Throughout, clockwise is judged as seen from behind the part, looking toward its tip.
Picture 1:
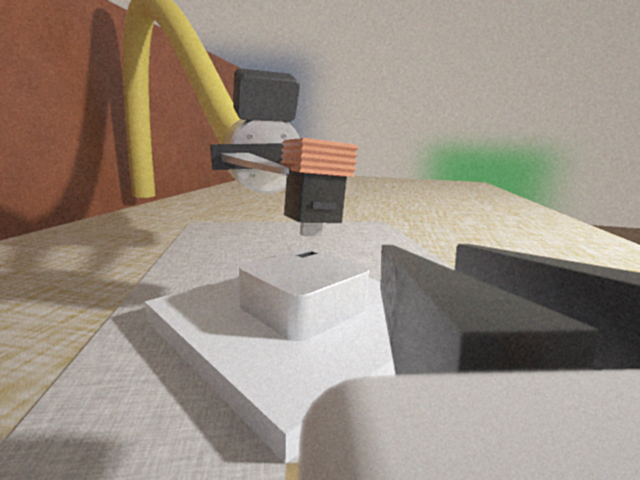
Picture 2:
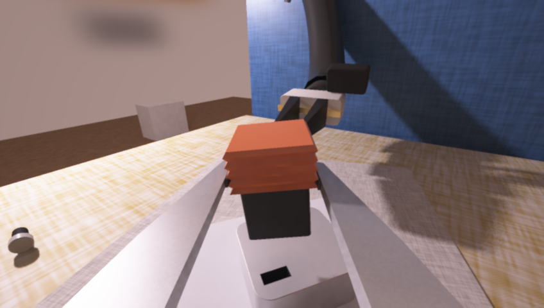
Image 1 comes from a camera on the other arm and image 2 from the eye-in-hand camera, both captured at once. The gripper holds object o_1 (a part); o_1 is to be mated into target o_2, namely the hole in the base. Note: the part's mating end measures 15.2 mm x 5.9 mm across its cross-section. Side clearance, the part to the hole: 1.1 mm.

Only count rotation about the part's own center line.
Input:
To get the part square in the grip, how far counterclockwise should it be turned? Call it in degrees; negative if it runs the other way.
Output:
-1
